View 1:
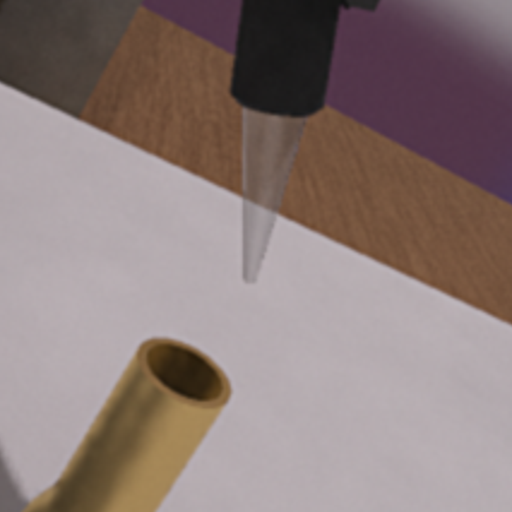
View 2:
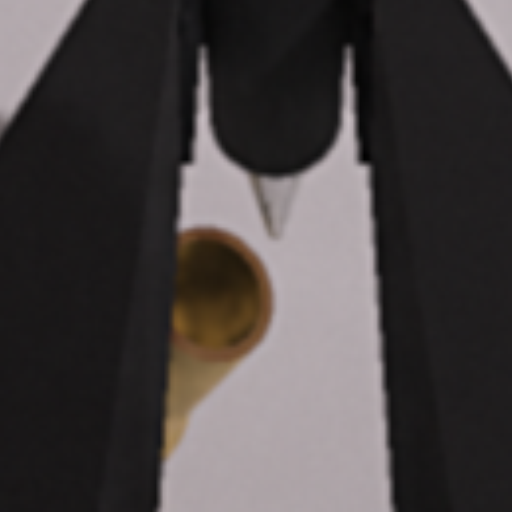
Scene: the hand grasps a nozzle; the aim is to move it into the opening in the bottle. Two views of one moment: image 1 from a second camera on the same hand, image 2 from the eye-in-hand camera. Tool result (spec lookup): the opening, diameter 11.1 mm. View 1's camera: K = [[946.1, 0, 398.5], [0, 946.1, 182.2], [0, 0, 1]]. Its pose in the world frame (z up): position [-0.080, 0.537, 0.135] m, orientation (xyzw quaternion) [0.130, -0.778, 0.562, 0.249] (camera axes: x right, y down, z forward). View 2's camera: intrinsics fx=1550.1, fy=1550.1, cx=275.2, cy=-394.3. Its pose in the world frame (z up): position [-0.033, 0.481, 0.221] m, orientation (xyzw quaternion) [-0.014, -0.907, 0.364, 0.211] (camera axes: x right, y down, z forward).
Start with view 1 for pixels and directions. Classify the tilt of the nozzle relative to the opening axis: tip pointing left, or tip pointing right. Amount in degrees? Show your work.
Tip at (249, 281)
30 mm back along its center line: (284, 47)
If it were straight, that would be at (374, 83)
The difference has a component of 95.2 px left
At about 8.51 px/mm, that's 95.2 / 8.51 = 11.2 mm
Its rear end leans asin(11.2 / 30) = 22° that way, so its tip points right
=> 22° right
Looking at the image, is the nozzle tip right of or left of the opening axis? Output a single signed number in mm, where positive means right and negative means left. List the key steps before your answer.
Tip at (249, 281), opening at (185, 371)
Gap along the axis ≈ 15.5 mm
Pushed straight in, it lands at (190, 374)
Its miss has a component of 6.2 px right
Scale that way ≈ 7.71 px/mm
Offset = 6.2 / 7.71 = 0.8 mm
=> 0.8
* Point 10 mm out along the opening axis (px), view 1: (222, 312)
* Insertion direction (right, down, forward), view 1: [-0.53, 0.81, 0.24]
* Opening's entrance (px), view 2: (211, 292)
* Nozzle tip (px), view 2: (275, 231)
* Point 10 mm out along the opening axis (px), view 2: (247, 253)
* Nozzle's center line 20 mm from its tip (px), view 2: (275, 134)
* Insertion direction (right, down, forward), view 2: [-0.37, 0.67, 0.65]
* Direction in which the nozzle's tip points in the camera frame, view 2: [0.00, 0.71, 0.71]
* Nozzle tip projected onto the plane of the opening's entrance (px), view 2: (219, 292)
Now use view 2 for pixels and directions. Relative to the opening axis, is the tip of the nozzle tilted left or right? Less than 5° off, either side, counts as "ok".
Right
